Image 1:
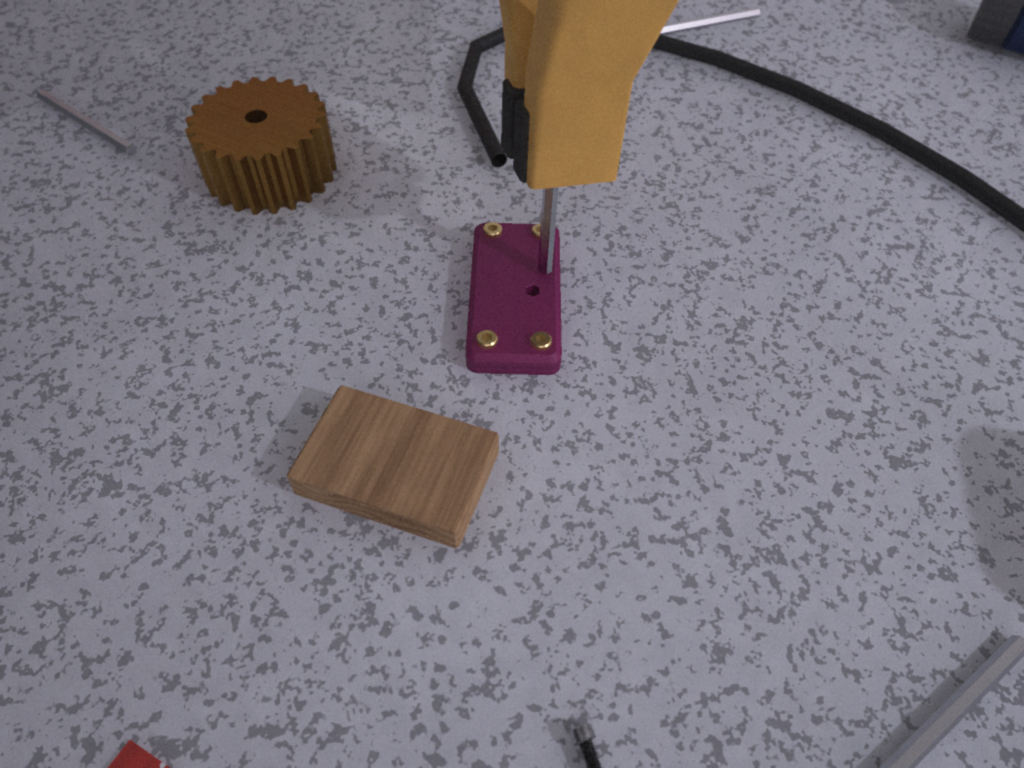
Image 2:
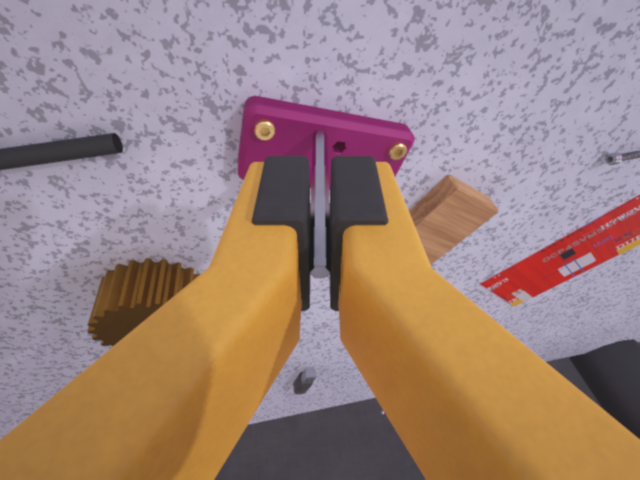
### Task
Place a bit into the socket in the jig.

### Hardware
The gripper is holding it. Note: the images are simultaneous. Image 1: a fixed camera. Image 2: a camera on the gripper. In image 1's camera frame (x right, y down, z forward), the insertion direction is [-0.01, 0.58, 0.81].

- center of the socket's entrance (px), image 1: (532, 290)
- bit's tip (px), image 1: (544, 270)
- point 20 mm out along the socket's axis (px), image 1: (535, 235)
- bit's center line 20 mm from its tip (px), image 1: (549, 207)
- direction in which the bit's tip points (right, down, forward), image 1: [-0.03, 0.72, 0.69]
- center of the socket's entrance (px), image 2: (339, 147)
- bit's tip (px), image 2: (320, 135)
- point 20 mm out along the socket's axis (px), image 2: (356, 192)
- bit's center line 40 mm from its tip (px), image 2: (320, 236)
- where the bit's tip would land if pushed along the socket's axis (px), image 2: (319, 134)
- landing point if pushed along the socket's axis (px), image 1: (544, 272)

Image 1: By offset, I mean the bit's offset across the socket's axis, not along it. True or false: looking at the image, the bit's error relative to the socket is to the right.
True

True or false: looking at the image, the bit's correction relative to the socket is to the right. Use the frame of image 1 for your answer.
False

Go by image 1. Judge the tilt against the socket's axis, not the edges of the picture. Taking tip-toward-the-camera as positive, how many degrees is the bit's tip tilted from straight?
10.7 degrees

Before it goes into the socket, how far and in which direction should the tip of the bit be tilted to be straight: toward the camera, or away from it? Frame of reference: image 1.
10.7° away from the camera

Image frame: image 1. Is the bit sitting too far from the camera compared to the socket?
Yes

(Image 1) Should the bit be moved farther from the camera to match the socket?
No

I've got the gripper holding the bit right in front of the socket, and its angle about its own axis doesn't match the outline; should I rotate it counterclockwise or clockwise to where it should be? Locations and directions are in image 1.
Rotate it 15.7° clockwise.

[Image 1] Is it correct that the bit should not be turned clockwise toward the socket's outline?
No
